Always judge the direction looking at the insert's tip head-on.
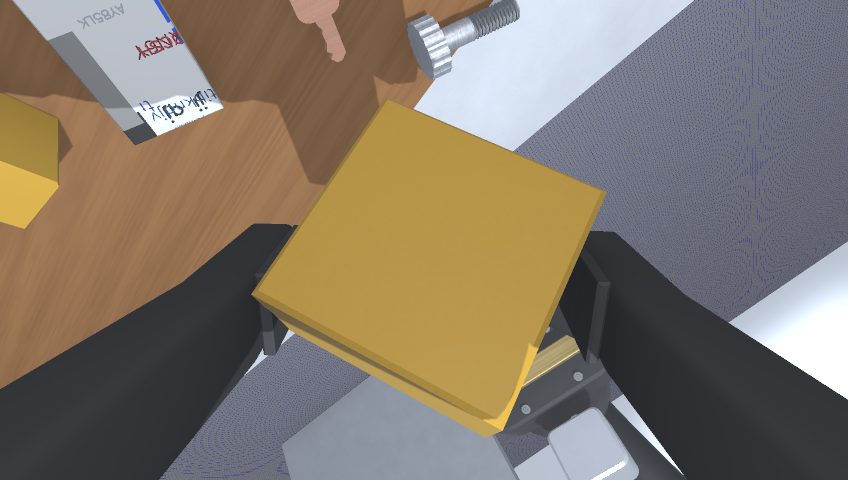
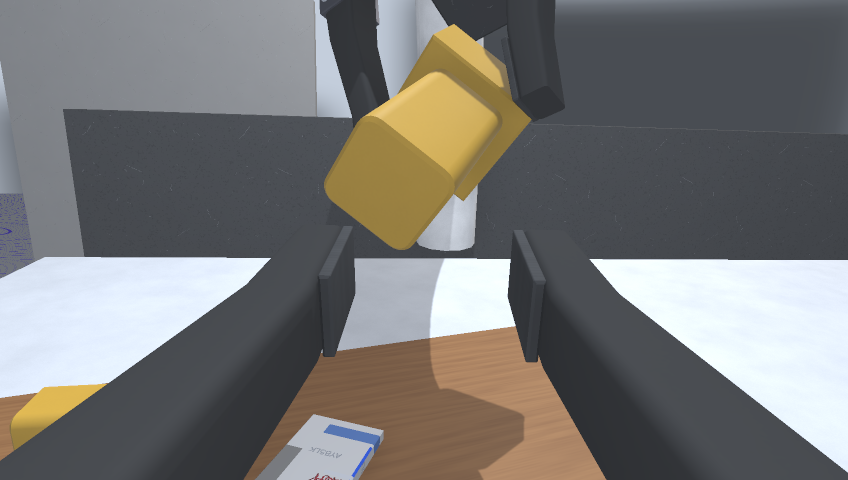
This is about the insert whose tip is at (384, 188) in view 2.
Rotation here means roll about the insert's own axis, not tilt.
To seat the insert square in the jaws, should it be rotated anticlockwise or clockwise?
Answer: clockwise
